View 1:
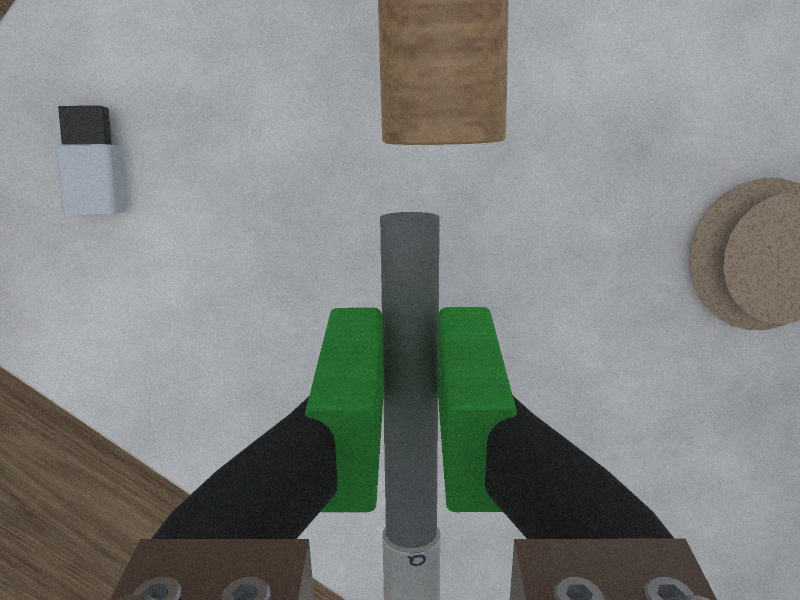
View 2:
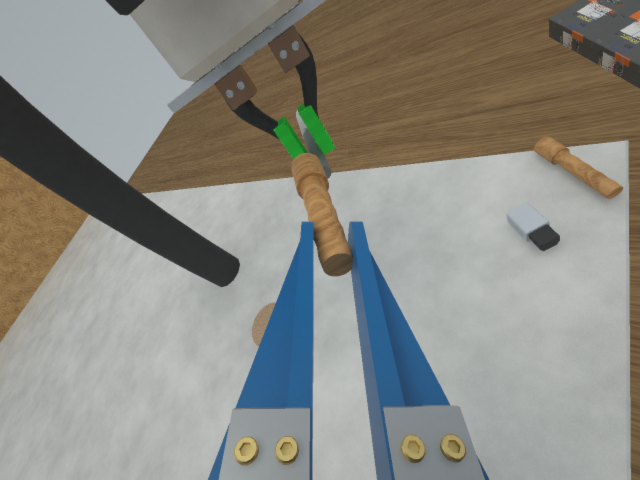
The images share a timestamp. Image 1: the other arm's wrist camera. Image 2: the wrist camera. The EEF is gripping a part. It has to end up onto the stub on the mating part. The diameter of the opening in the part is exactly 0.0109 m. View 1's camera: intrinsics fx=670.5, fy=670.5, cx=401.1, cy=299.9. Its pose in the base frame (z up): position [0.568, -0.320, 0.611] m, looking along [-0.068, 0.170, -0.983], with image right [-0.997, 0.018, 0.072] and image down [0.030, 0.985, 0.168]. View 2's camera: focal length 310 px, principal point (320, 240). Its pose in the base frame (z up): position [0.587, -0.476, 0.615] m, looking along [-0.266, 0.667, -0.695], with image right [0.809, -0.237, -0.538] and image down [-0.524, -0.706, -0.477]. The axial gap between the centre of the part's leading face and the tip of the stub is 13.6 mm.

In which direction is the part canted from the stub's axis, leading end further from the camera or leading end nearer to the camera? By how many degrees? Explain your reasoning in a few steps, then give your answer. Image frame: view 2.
If it were straight, the part would be seen about 28° from end-on
It's seen about 29° from end-on
Its tail end leans 29 - 28 = 1° further from the camera, so its leading end points nearer to the camera
So: nearer, 1 deg
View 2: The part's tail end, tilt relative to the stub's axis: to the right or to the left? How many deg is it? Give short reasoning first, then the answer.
Leading end at (306, 166)
50 mm back along its center line: (323, 218)
If it were straight, that would be at (320, 217)
The difference has a component of 2.1 px to the right
At about 2.21 px/mm, that's 2.1 / 2.21 = 1.0 mm
Its tail end leans asin(1.0 / 50) = 1° that way, so its leading end points to the left
So: right, 1 deg
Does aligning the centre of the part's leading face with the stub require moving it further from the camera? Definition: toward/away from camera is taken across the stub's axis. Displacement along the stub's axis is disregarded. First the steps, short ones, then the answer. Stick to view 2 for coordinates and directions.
View 2: leading end at (306, 166), stub at (323, 173)
View 1: leading end at (443, 141), stub at (409, 216)
Let g be the gap along the axis, d the offset away from view 2's camera, and s the offset to the right in view 2
s ≈ -8.8 mm
In view 2 it looks -7.1 mm out along the axis: 0.5 g + 0.87 d + 0.04 s = -7.1
In view 1 it looks 10.4 mm out along the axis: 0.98 g + 0.17 d + 0.04 s = 10.4
Solving: g = 13.7 mm, d = -15.6 mm
So: yes
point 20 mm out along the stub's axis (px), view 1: (409, 93)
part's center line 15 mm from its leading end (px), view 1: (443, 25)
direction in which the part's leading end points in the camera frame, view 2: [-0.19, -0.64, 0.74]
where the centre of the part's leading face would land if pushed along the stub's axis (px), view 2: (303, 156)
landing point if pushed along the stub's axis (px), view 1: (442, 237)
